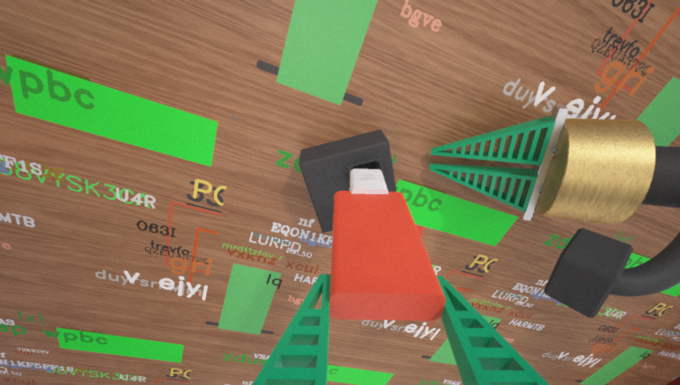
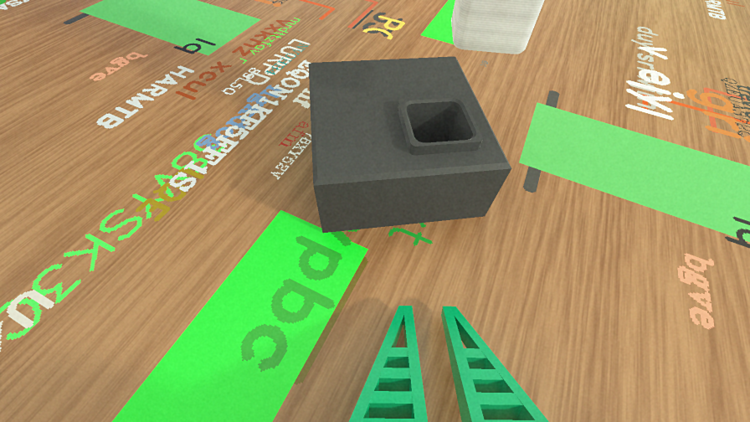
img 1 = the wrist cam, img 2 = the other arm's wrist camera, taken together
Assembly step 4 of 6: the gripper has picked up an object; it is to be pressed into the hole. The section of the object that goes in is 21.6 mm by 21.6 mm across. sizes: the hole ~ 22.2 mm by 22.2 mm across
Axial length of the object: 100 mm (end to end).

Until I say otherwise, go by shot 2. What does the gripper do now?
Swing the object's tail end 4° closer to the camera, pivoting on its tip. Roll it 15° counterclockwise, as seen from its tail end. Shift the object 8 mm left and 8 mm closer to the camera. Then push it straight in.
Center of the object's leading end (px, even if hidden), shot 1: (365, 182)
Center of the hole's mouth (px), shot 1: (367, 176)
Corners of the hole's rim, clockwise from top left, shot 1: (350, 167), (378, 160), (383, 185), (356, 191)
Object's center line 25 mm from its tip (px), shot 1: (368, 201)
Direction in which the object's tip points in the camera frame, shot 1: [0.00, -0.49, 0.87]
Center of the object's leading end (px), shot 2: (485, 36)
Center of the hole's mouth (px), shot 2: (439, 118)
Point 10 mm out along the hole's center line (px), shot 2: (444, 96)
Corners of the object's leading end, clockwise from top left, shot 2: (451, 20), (513, 25), (523, 55), (454, 48)
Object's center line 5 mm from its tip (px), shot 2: (490, 19)
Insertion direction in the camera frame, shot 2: [-0.04, 0.57, 0.82]
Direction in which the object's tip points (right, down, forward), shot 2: [-0.04, 0.63, 0.78]
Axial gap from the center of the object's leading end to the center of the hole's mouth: 29 mm
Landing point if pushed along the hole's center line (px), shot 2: (462, 110)
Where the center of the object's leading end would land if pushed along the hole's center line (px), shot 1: (359, 166)
